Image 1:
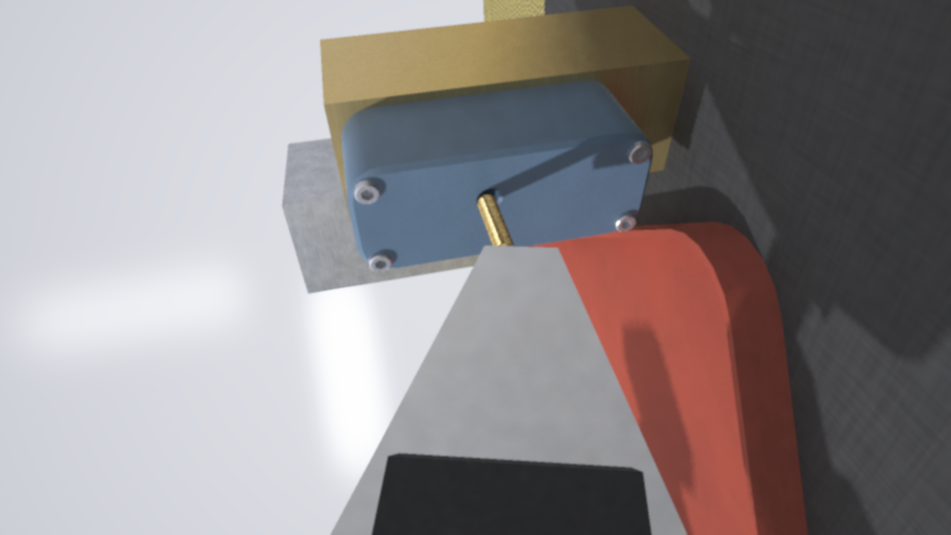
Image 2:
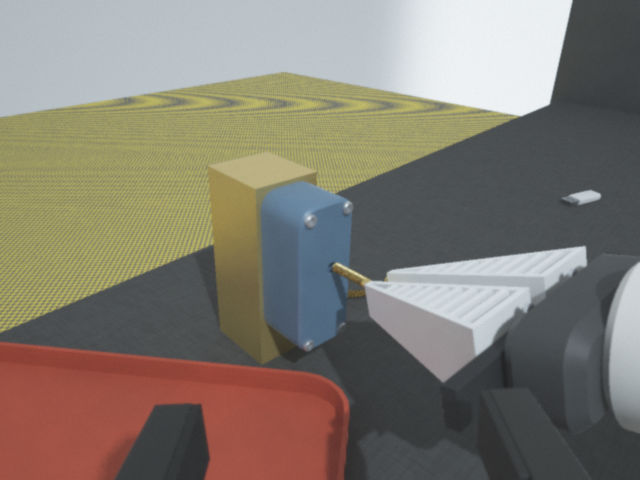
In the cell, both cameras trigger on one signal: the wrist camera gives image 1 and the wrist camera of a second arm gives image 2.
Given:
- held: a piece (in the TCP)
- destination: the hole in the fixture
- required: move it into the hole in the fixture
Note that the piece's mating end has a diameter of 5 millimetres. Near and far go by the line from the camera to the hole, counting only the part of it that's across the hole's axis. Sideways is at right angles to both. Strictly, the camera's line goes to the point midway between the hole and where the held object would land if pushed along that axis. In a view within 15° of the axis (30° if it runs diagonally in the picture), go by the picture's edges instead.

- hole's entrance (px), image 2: [331, 268]

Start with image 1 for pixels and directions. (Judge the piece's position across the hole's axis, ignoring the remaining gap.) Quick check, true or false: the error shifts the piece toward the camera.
True
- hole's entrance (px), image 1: [489, 199]
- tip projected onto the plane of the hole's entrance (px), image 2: [332, 265]
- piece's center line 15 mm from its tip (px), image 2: [357, 278]
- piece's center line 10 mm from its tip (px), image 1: [495, 225]
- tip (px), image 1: [486, 201]
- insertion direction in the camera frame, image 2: [-0.67, -0.36, 0.65]

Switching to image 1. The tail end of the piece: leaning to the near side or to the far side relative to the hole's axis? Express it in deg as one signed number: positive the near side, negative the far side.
+1
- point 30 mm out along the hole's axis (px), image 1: [519, 277]
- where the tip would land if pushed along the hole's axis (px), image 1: [484, 197]
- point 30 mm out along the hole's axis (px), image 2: [375, 292]
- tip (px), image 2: [335, 267]
